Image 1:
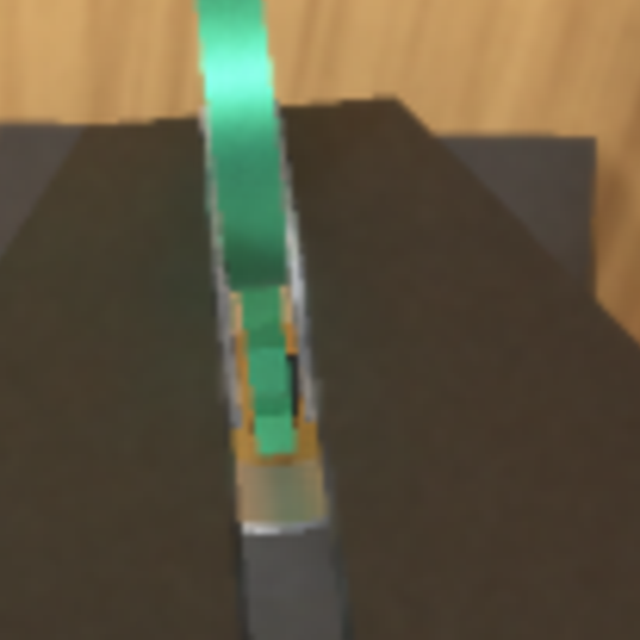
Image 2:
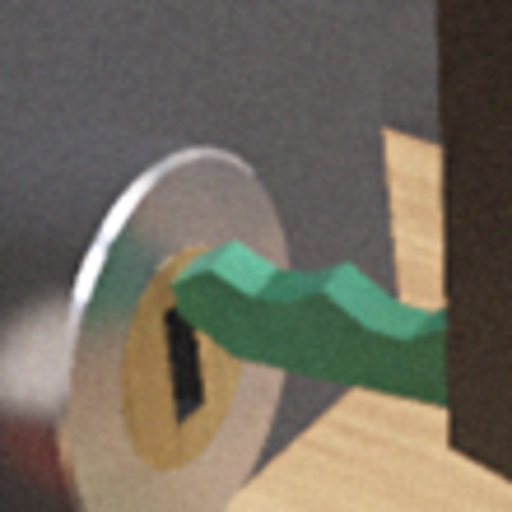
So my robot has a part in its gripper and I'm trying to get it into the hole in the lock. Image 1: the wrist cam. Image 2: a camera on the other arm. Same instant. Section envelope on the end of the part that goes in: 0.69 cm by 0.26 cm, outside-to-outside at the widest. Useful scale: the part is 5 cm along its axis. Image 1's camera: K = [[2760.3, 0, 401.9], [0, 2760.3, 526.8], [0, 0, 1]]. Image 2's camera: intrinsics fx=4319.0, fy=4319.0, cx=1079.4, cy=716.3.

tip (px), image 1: [276, 442]
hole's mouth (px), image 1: [278, 393]
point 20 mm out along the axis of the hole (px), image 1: [248, 214]
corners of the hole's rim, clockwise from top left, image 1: [262, 352], [305, 353], [294, 435], [251, 434]
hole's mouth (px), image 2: [184, 358]
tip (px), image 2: [187, 284]
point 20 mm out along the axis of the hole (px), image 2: [499, 427]
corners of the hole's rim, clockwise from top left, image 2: [161, 312], [191, 288], [205, 403], [176, 428]
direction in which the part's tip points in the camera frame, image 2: [-0.91, -0.24, 0.34]
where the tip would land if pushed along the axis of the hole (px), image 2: [168, 280]
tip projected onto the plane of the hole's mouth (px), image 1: [277, 452]

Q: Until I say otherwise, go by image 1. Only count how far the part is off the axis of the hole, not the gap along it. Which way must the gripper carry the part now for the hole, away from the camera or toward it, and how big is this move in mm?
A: Away from the camera, 5 mm.

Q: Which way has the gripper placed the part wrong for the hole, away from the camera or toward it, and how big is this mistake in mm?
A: Toward the camera, 5 mm.

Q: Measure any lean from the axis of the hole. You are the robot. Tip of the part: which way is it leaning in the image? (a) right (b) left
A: b

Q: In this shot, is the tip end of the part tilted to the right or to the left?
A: It's tilted to the left.

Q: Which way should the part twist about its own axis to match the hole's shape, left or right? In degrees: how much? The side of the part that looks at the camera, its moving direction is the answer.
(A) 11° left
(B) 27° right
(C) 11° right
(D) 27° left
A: A

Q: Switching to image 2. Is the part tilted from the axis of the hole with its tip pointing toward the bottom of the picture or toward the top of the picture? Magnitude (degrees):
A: up, 1°

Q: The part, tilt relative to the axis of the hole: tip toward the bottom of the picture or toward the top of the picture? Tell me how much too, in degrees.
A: up, 1°
